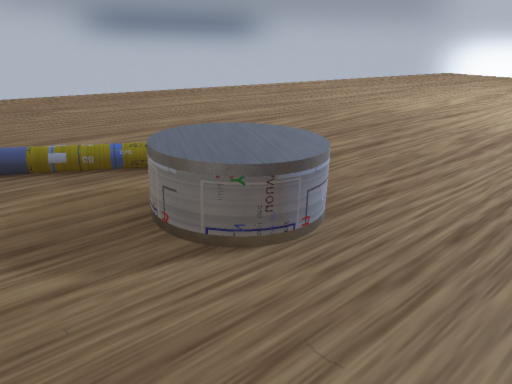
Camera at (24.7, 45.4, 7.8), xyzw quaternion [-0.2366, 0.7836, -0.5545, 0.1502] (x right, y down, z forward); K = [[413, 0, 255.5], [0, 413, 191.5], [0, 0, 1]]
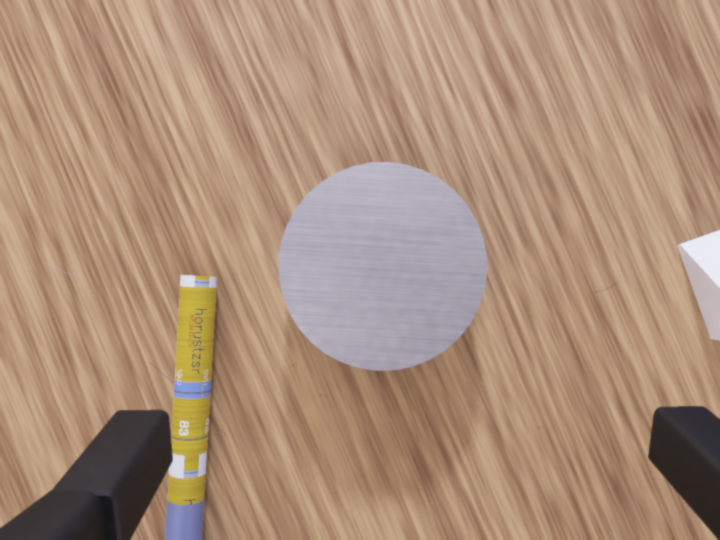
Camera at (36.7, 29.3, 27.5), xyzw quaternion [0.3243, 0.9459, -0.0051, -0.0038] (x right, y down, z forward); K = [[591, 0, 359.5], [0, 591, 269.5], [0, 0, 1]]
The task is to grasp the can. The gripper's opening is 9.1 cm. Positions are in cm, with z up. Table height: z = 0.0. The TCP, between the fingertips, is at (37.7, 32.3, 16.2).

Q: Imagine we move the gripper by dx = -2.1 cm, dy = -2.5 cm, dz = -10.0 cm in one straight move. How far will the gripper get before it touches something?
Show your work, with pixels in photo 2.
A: Path of the gripper's tip: (411, 435) to (389, 268)
Height above the table: 16.2 cm to 6.2 cm
Nothing is in the way.
Answer: All the way

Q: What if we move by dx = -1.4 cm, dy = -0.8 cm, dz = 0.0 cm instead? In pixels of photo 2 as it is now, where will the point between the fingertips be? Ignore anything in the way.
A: (444, 357)

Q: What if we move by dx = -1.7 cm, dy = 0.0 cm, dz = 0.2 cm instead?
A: (482, 383)
